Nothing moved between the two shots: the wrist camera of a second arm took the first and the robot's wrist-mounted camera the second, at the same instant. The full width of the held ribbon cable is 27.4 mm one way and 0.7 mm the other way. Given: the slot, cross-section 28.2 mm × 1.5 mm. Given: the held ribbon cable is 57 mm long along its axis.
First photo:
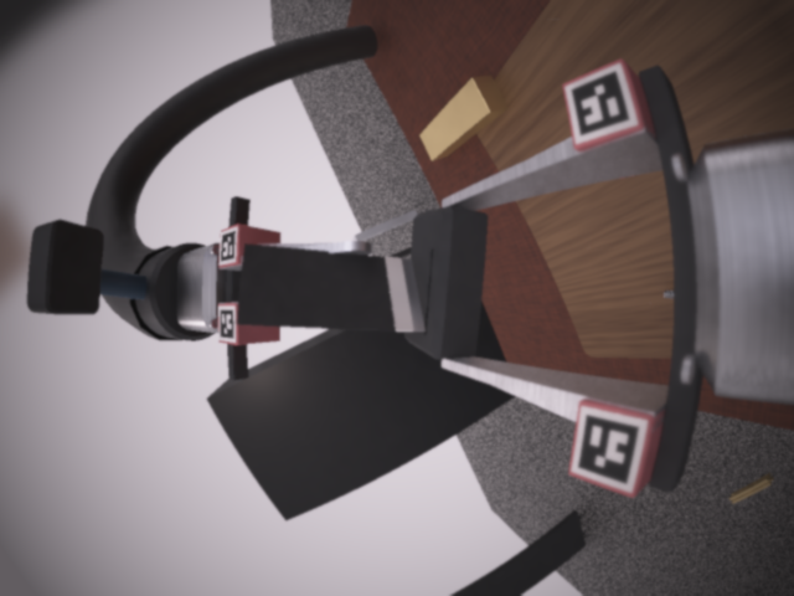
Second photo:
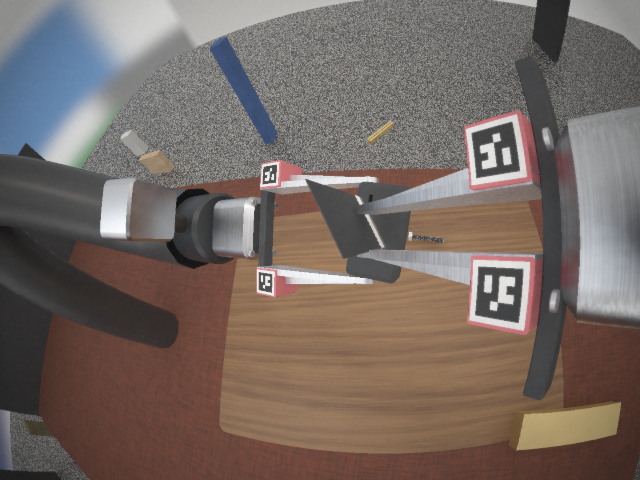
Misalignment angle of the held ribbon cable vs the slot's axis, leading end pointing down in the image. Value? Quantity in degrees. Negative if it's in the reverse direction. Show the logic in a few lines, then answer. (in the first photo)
Leading end at (417, 293)
50 mm back along its center line: (263, 282)
If it were straight, that would be at (263, 288)
The difference has a component of 5.6 px up in the image
At about 3.4 px/mm, that's 5.6 / 3.4 = 1.6 mm
Its tail end leans asin(1.6 / 50) = 2° that way, so its leading end points down in the image
So: 2
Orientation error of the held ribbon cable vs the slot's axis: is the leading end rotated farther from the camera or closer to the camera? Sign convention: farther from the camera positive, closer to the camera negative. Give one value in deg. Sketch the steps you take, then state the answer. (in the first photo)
If it were straight, the held ribbon cable would be seen about 65° from end-on
It's seen about 64° from end-on
Its tail end leans 65 - 64 = 1° closer to the camera, so its leading end points farther from the camera
So: 1
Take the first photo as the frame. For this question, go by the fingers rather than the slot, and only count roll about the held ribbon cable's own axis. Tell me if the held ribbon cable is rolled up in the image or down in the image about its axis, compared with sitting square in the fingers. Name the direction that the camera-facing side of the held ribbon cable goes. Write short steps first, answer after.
Across its leading end, its midline runs from (411, 261) to (424, 329)
Square in the fingers, that would run from (419, 254) to (416, 333)
So it's rolled about 27° up in the image
So: up
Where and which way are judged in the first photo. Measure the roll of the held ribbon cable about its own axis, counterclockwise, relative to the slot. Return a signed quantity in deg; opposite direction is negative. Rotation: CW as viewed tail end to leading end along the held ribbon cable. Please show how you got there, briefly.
Across its leading end, its midline runs from (411, 261) to (424, 329)
Matched to the slot, that would run from (422, 254) to (413, 332)
So it's rolled about 36° counterclockwise
So: 36
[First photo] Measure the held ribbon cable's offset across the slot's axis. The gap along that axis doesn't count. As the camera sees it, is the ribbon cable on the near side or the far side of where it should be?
the far side
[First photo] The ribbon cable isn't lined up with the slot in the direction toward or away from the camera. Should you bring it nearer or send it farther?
Nearer
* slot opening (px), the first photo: (428, 292)
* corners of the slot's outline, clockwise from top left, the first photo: (430, 249), (432, 249), (425, 335), (423, 334)
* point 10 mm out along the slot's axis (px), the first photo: (400, 291)
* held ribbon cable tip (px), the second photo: (373, 221)
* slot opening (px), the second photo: (366, 222)
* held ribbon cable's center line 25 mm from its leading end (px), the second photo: (357, 220)
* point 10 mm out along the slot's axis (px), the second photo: (361, 221)
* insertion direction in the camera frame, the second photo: [0.42, -0.01, 0.91]
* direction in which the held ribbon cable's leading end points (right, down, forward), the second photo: [0.44, -0.04, 0.90]
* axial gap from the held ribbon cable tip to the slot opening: 2.1 mm
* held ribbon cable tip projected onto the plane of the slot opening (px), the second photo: (374, 222)
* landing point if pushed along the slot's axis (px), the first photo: (423, 293)
